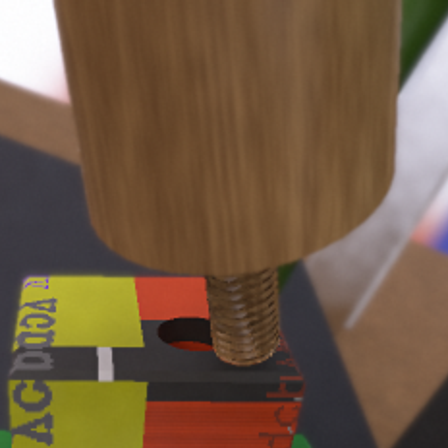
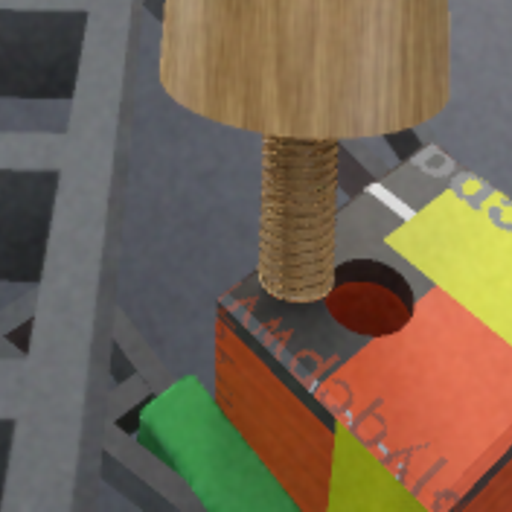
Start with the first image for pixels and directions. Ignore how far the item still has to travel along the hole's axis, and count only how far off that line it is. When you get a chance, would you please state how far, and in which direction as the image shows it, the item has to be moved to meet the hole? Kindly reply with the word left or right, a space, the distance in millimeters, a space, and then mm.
left 6.5 mm

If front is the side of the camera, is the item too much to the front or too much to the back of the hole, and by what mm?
Too much to the front, 4.0 mm.

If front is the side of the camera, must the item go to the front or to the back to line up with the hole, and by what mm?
To the back, 4.0 mm.

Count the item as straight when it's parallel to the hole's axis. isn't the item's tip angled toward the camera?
no

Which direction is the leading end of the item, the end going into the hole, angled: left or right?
right

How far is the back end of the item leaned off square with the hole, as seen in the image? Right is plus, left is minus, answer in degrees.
-10°
